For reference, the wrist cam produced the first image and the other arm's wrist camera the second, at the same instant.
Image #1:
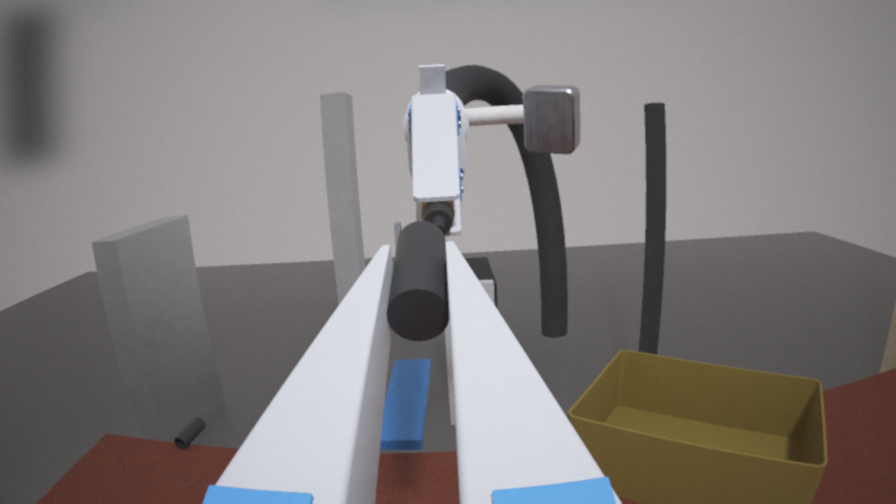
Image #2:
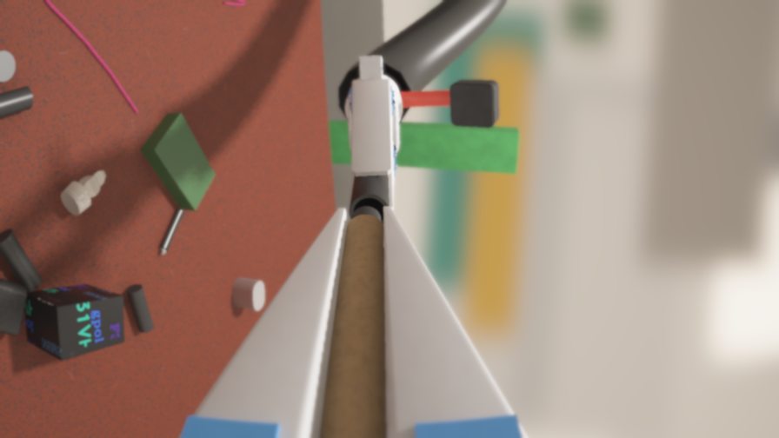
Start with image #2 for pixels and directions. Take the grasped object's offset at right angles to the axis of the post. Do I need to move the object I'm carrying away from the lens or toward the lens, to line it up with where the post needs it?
I need to move it toward the lens.

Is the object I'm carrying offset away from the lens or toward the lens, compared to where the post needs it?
It's offset away from the lens.

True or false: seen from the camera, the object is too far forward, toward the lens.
False

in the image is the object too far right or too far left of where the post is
too far right
